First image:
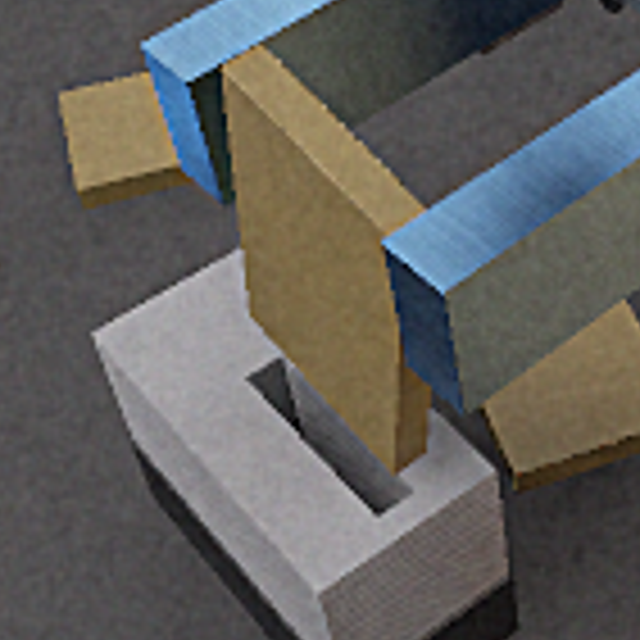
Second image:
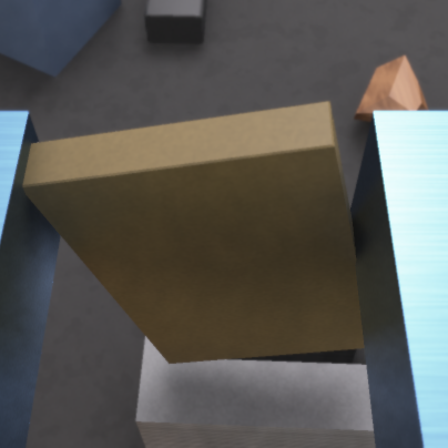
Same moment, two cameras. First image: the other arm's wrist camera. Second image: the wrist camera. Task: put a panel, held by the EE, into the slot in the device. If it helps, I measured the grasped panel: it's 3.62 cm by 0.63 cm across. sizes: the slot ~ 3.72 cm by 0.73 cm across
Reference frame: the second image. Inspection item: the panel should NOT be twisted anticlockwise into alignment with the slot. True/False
True

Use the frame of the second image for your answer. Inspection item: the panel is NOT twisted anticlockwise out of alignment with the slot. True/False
False

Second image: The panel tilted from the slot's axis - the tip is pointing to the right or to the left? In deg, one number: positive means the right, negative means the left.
13

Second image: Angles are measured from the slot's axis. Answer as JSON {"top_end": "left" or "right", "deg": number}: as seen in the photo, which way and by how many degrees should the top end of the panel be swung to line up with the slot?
{"top_end": "right", "deg": 13}

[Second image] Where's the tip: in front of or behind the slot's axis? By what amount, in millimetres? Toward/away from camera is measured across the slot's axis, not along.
In front, 3.2 mm
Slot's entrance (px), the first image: x=327, y=432
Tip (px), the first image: x=336, y=383
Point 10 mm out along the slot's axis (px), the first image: x=317, y=392
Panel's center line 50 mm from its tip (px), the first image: x=330, y=188
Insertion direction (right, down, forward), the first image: [0.06, 0.67, 0.74]
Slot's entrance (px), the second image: x=268, y=342
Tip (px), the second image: x=268, y=338
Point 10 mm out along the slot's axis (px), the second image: x=270, y=321
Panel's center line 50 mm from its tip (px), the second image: x=193, y=188
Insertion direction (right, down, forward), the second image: [0.00, 0.59, 0.81]
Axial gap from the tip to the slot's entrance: 10.0 mm
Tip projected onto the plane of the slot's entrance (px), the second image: x=266, y=358
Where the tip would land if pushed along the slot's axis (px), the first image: x=345, y=423

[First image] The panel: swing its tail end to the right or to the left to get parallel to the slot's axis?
Left

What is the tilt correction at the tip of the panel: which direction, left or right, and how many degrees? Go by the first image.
Right, 5°
